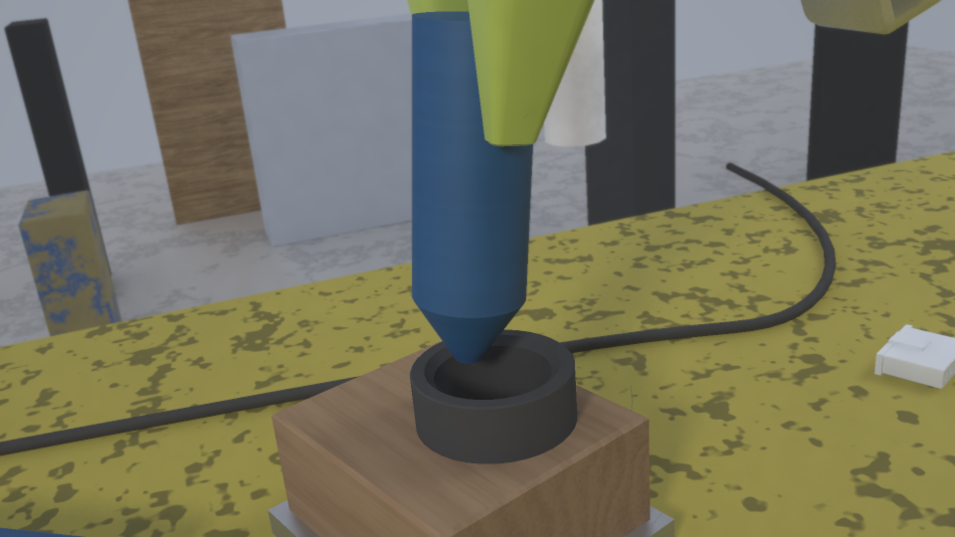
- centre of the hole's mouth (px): (491, 365)
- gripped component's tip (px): (467, 357)
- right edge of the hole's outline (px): (550, 359)
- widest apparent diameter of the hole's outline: 119 px
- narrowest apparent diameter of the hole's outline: 56 px
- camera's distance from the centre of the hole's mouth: 20.8 cm
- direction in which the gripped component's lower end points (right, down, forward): [-0.02, 0.94, 0.34]
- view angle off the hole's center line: 62°
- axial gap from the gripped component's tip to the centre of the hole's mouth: 0 mm
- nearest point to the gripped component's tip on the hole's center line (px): (491, 363)
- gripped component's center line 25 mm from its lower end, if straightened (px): (458, 258)
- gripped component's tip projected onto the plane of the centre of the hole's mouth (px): (468, 359)

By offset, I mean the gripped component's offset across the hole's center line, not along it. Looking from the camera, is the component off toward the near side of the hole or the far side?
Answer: Far side

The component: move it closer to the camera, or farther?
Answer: Closer

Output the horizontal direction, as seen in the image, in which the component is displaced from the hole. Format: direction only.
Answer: left

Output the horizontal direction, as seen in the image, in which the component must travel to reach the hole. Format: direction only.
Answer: right

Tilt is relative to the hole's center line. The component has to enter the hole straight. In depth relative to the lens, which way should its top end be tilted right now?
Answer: Toward the lens

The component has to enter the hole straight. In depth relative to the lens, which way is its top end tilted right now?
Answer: Away from the lens
